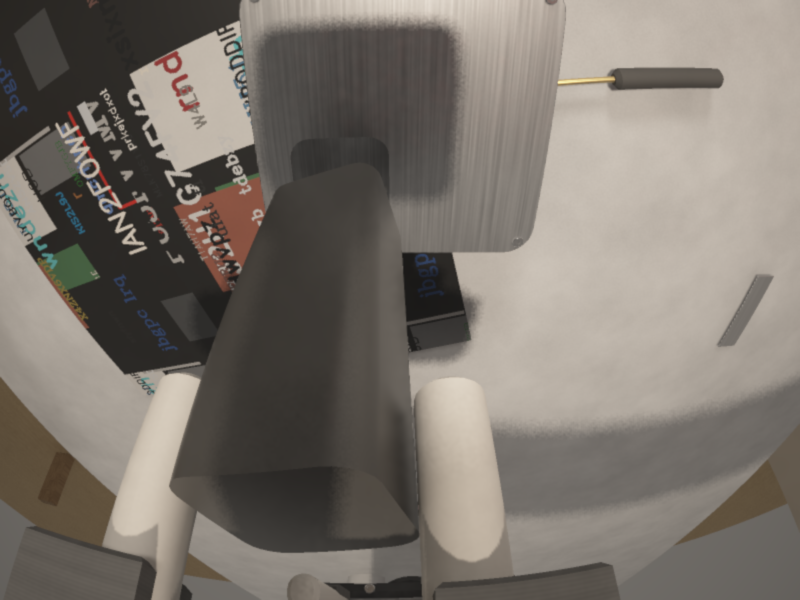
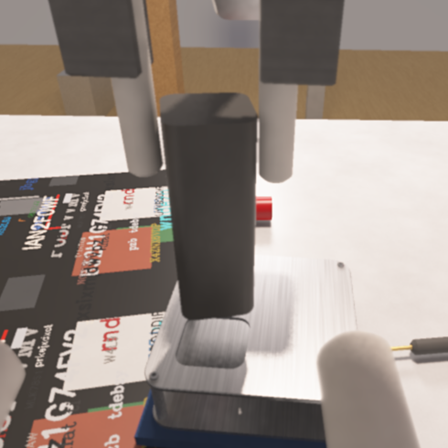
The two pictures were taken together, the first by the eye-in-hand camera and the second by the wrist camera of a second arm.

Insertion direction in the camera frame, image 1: [-0.02, -0.64, 0.77]
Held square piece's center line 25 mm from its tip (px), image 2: (213, 246)
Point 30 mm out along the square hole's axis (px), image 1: (330, 230)
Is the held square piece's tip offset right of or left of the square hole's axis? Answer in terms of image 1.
Right
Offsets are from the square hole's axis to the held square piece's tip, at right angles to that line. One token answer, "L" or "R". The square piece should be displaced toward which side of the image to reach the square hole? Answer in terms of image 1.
L
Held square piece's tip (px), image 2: (215, 293)
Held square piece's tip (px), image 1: (337, 221)
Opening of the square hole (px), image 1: (340, 183)
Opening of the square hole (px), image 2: (214, 340)
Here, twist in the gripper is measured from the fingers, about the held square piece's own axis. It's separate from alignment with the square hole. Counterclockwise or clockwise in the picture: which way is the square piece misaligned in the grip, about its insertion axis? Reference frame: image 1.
counterclockwise
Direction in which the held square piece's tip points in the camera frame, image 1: [-0.04, -0.64, 0.77]
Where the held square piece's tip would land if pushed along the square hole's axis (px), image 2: (218, 337)
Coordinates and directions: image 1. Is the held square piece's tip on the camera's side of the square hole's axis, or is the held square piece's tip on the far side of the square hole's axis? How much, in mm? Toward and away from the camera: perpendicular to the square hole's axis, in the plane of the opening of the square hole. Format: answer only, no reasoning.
2 mm to the camera's side
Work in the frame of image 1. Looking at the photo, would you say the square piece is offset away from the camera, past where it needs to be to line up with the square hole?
No
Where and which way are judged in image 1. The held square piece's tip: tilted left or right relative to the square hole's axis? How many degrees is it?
1 degree left
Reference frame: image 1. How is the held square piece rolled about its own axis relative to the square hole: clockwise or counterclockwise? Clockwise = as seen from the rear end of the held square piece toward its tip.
Counterclockwise
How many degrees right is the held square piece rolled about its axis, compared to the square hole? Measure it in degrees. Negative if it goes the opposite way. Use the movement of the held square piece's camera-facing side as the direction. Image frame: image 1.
-15
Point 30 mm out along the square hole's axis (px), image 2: (210, 292)
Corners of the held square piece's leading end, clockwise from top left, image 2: (179, 274), (245, 268), (256, 313), (181, 322)
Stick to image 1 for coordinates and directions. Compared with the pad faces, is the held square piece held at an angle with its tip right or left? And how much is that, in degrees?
1 degree left
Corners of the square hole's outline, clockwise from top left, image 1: (288, 140), (388, 136), (389, 223), (299, 225)
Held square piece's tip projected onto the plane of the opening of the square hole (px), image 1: (346, 178)
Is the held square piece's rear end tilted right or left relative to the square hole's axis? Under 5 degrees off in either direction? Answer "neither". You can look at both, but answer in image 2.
neither
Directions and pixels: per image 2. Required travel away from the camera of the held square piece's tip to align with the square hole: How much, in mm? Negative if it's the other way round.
-1
